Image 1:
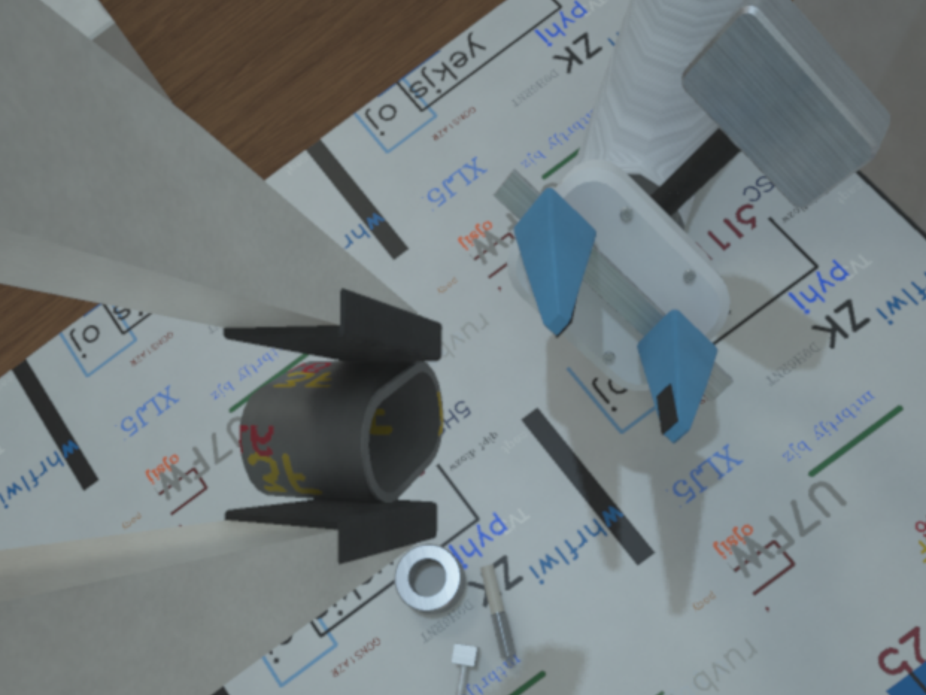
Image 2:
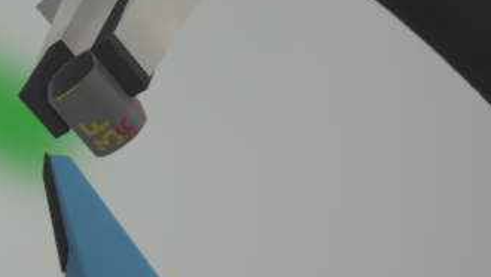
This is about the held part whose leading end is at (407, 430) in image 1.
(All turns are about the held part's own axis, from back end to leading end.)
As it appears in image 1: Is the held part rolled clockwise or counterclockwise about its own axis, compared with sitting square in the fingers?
counterclockwise
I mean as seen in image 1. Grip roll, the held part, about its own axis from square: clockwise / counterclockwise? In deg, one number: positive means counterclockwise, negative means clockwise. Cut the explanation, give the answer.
23
